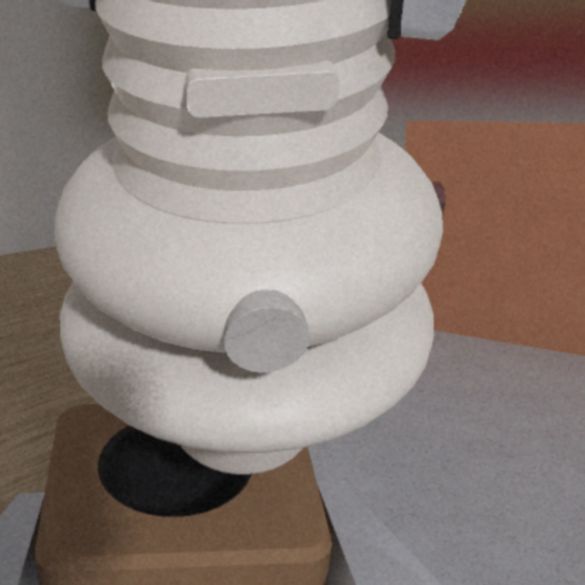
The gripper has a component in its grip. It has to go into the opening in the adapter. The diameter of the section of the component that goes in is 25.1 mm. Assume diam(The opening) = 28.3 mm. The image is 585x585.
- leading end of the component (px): x=241, y=422
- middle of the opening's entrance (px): x=175, y=461
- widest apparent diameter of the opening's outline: 145 px
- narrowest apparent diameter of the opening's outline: 96 px
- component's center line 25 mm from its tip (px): x=242, y=312
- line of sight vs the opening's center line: 49°
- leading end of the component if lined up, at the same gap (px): x=172, y=407
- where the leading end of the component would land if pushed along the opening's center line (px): x=240, y=477
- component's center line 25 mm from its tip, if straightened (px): x=243, y=300

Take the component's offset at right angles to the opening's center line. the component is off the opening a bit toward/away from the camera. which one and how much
toward, 4.9 mm

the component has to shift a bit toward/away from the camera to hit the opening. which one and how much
away, 4.9 mm

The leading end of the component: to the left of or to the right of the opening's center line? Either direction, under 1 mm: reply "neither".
right

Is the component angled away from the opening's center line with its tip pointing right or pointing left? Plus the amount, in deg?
1° right

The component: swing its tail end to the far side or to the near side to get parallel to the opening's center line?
far side
